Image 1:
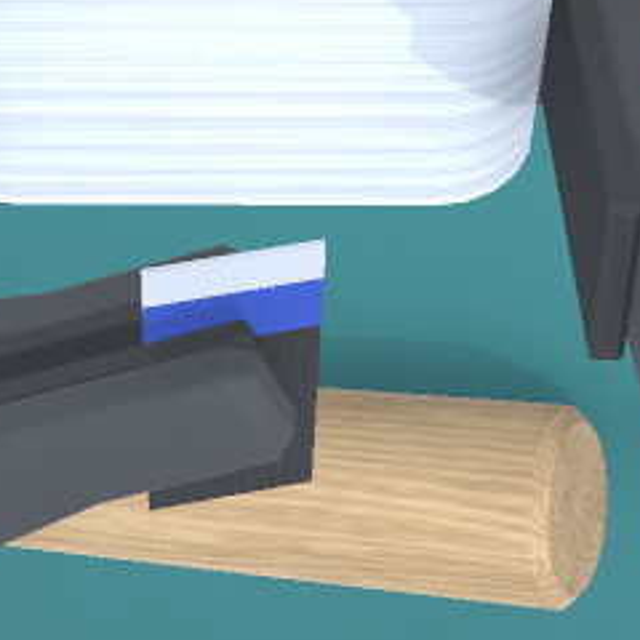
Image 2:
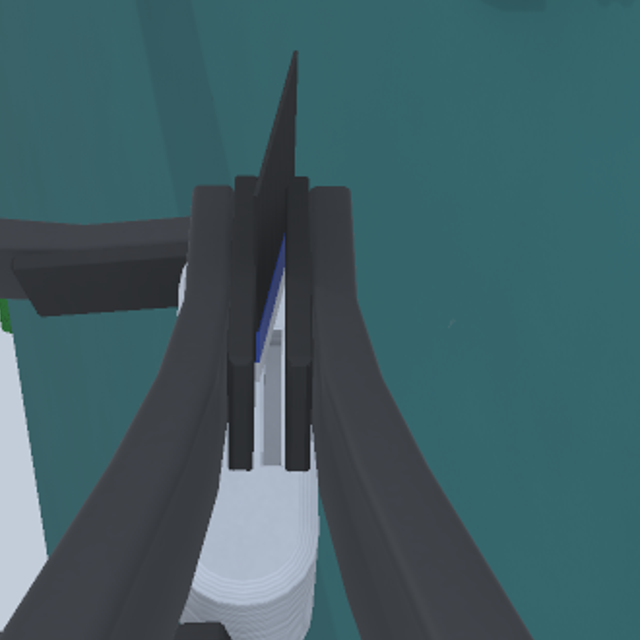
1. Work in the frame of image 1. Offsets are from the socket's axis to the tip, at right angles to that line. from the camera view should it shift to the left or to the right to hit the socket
to the left

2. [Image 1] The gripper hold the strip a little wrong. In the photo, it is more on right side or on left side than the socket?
Right side
